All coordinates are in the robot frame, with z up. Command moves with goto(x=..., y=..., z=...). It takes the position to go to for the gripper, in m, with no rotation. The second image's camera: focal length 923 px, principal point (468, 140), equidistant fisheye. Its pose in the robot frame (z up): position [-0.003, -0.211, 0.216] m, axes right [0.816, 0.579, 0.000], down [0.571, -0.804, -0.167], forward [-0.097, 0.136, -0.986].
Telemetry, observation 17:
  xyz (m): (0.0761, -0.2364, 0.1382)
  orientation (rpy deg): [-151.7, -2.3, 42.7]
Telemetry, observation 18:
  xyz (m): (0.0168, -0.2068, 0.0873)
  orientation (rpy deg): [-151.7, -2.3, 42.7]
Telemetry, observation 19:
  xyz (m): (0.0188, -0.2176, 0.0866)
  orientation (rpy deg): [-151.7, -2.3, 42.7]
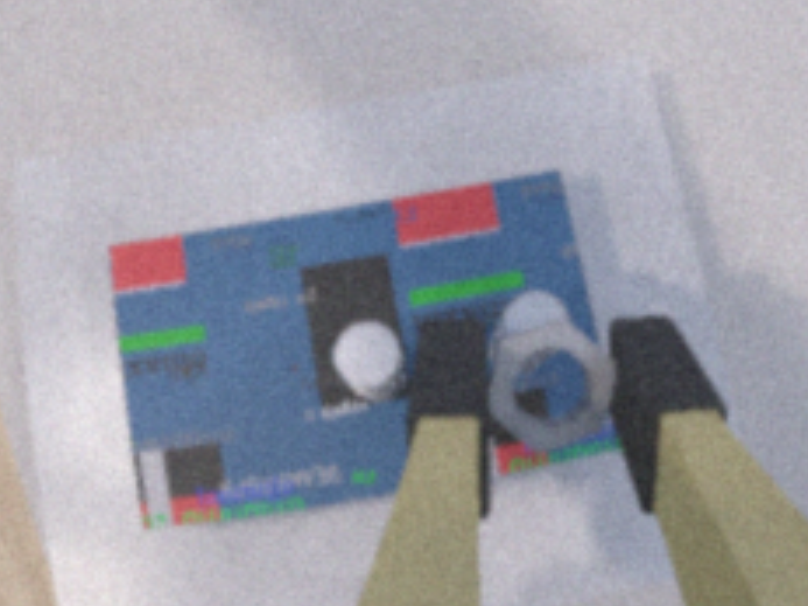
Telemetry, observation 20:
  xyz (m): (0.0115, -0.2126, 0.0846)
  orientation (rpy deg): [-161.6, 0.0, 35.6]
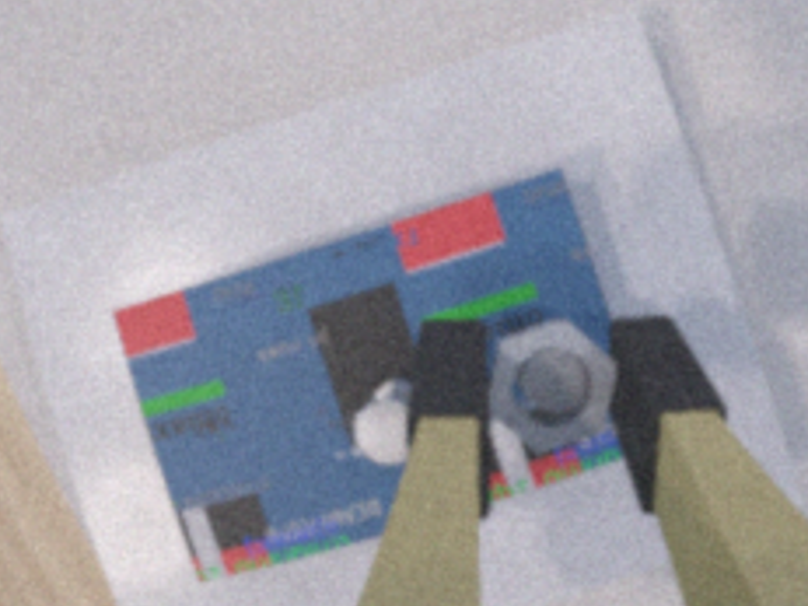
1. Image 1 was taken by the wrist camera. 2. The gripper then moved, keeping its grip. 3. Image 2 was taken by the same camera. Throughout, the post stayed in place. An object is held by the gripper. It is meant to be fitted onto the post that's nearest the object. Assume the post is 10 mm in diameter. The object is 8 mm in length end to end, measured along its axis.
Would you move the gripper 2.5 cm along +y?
goto(x=0.0115, y=-0.1876, z=0.0846)
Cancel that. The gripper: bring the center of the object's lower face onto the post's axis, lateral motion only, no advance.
goto(x=0.0122, y=-0.2117, z=0.0846)
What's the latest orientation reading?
[-161.6, 0.0, 35.6]
